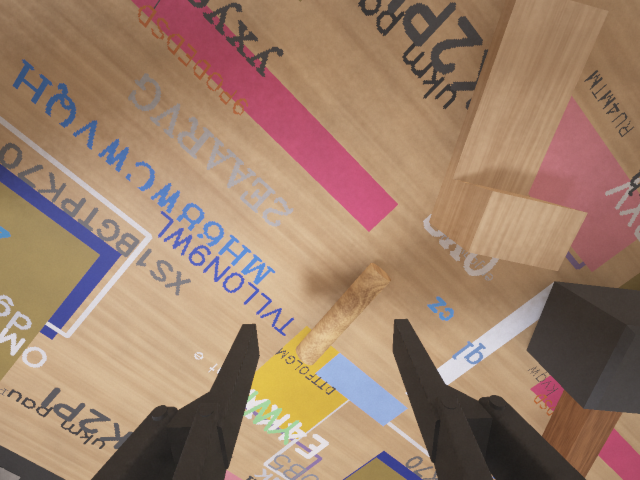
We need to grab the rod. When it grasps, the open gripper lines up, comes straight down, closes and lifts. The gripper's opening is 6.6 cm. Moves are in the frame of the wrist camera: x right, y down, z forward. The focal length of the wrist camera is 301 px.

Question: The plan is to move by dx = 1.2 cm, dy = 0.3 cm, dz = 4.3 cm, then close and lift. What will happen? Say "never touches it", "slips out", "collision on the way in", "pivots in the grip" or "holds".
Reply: slips out
